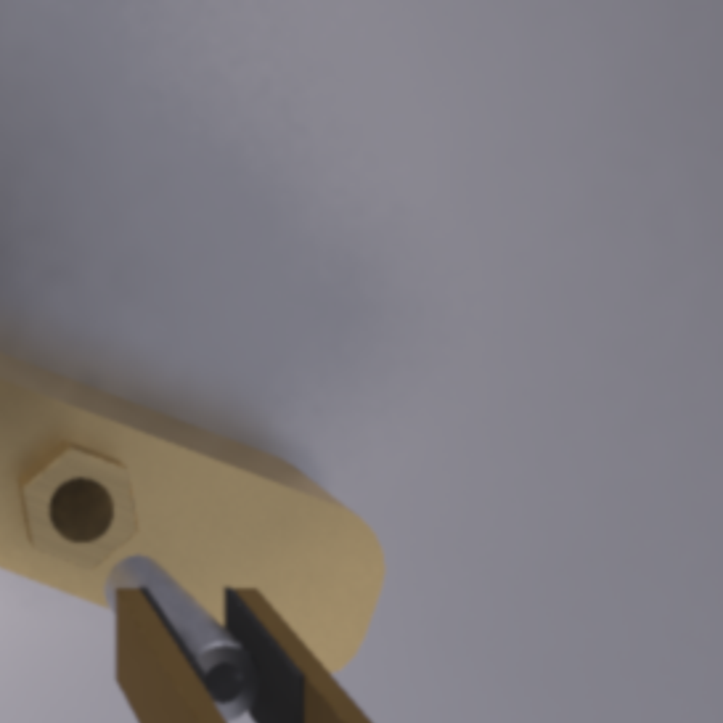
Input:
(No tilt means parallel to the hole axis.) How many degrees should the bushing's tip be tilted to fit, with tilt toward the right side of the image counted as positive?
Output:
5°
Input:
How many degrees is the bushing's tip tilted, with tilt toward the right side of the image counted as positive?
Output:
-5°
